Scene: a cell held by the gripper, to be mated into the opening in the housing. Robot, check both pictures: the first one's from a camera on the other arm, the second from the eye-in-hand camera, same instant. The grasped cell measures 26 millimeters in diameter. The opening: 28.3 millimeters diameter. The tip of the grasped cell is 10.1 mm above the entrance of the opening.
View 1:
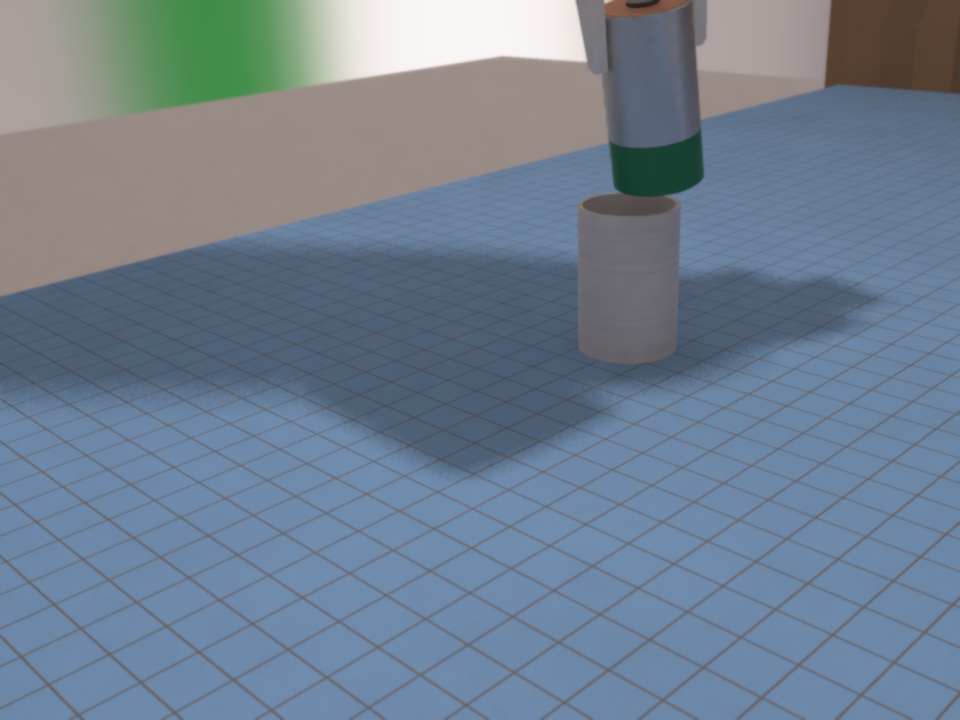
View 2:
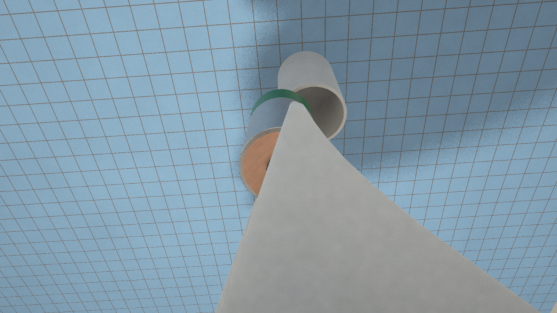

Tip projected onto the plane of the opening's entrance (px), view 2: [280, 108]
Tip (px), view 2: [281, 119]
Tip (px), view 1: [658, 180]
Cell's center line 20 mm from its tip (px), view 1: [652, 112]
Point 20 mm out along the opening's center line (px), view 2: [317, 138]
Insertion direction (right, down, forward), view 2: [-0.02, -0.55, 0.83]
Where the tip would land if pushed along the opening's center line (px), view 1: [657, 214]
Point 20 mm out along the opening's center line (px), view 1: [629, 138]
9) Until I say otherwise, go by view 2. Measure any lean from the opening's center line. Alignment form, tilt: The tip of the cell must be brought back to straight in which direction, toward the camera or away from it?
The tip must be brought back 10° toward the camera.
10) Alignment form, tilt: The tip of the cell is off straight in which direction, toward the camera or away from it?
The tip is off straight by 10° away from the camera.
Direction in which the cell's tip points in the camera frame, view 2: [0.00, -0.39, 0.92]
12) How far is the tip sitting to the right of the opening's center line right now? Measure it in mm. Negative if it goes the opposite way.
-13.9
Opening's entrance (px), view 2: [312, 115]
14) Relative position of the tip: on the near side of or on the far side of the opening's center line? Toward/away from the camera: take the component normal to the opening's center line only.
Near side
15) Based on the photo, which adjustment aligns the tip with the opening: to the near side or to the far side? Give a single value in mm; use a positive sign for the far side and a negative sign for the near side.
+5.7
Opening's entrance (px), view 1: [628, 204]
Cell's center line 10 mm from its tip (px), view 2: [281, 126]
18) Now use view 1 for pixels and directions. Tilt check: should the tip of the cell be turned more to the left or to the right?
left
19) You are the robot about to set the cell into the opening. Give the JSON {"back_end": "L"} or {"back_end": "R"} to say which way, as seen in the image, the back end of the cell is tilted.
{"back_end": "L"}
